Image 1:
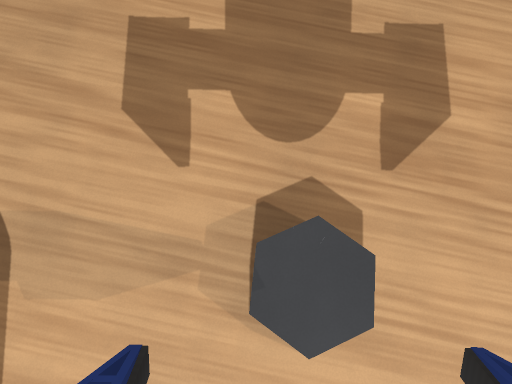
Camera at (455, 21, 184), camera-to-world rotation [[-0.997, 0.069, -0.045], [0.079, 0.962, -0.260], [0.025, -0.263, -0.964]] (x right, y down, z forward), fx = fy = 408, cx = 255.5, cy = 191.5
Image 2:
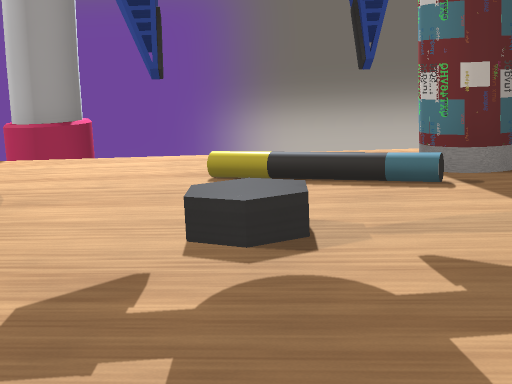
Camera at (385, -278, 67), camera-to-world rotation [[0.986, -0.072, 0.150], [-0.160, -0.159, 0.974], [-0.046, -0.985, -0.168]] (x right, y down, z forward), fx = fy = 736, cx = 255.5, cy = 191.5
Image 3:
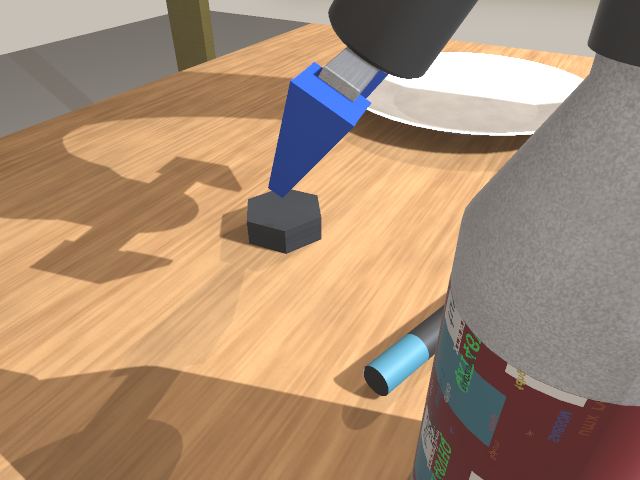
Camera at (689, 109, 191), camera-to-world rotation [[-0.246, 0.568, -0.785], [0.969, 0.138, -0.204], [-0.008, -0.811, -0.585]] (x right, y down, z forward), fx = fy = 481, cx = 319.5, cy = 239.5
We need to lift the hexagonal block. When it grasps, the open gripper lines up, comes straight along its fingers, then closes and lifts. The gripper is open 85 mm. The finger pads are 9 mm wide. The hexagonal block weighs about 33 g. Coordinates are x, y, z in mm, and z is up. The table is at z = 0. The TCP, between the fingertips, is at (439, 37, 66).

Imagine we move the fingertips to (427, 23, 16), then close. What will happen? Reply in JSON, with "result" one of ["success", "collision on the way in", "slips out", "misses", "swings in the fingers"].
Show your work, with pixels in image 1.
Open fingertips: (207, 303) and (420, 306)
Their height above the table: 16 mm
Way in: clear.
The fingers overlap it by 6 mm from their tips.
Width at the pads: 49 mm
Once gripped, the pads press on it about 5° from head-on.
Weight: about 33 g
Center of mass: (310, 285)
The pads can hold that.
Answer: {"result": "success"}
